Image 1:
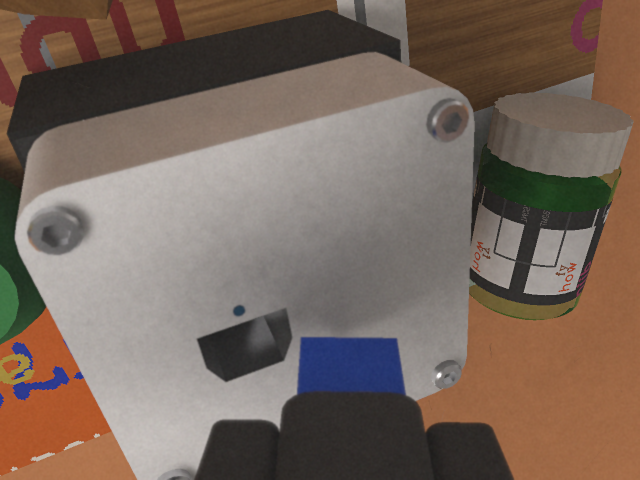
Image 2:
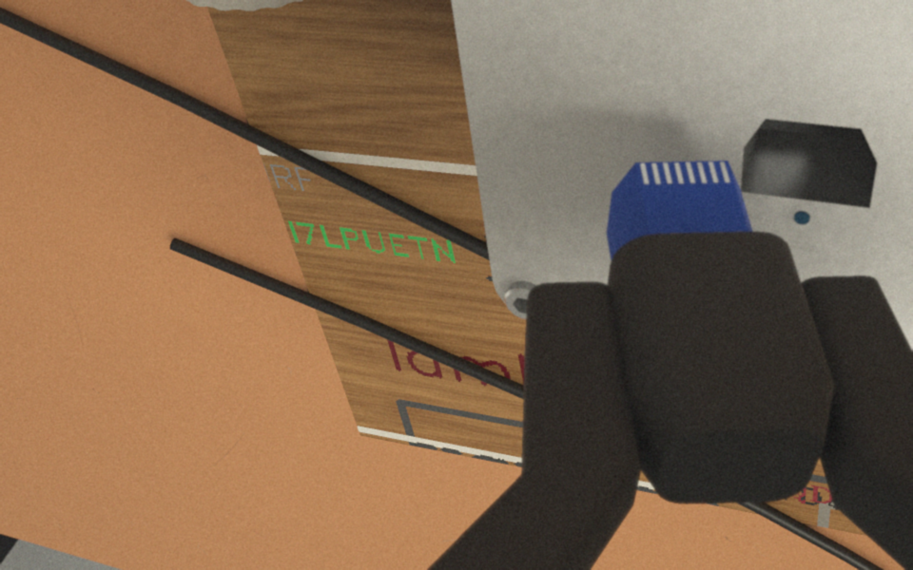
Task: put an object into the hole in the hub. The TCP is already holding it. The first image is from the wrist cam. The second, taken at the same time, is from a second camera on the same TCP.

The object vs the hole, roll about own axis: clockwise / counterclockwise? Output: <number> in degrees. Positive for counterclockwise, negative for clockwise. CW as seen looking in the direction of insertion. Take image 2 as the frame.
-8

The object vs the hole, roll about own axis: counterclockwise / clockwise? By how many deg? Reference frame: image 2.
Clockwise, 8°

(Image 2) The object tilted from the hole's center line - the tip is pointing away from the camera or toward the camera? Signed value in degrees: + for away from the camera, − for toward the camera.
0

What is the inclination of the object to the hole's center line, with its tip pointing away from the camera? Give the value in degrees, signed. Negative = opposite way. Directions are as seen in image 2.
0

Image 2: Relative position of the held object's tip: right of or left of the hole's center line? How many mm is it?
Left, 14 mm

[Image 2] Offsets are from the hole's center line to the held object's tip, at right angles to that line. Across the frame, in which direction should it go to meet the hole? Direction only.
right

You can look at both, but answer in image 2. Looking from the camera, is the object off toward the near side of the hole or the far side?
Far side

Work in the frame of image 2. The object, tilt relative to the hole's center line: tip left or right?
Left

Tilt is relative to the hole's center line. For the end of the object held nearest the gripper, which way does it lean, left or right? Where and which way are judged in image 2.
right

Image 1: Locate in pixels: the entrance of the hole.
[249, 347]

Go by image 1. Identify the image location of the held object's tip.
[347, 363]

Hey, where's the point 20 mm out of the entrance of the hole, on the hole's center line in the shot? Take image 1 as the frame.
[284, 436]

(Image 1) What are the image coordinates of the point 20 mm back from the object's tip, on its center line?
[351, 467]

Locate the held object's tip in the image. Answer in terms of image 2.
[674, 196]

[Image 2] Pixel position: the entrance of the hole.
[808, 162]

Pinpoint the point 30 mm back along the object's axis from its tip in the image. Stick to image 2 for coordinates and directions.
[721, 398]

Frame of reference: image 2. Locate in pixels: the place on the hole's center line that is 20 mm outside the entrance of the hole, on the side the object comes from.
[782, 273]

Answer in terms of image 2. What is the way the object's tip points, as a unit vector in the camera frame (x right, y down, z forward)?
[-0.03, -0.74, 0.68]

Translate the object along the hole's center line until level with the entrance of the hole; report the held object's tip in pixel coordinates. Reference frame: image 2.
[693, 143]

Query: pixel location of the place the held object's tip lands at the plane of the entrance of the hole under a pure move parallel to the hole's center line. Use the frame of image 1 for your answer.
[324, 324]

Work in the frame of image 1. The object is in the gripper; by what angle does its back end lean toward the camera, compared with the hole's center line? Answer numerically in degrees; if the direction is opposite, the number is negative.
8

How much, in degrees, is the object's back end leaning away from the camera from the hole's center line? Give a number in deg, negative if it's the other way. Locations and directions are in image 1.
-8
